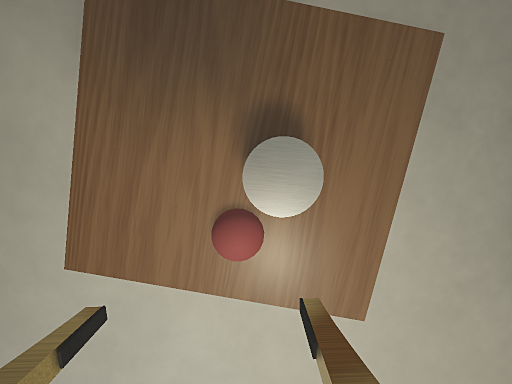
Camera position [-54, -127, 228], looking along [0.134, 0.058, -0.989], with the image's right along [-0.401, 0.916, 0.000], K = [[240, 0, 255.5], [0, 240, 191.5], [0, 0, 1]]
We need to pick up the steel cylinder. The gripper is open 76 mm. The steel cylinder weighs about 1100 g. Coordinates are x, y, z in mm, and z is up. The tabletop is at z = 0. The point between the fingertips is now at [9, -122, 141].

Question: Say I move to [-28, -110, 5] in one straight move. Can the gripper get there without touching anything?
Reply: No.

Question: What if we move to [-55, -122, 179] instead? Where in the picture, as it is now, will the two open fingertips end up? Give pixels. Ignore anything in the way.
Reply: [92, 168] and [467, 152]

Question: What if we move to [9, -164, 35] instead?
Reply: [138, 210] and [230, 207]

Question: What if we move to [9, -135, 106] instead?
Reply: [124, 261] and [266, 256]

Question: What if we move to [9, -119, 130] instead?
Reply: [129, 299] and [302, 293]

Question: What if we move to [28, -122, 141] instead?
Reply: [92, 352] and [279, 345]
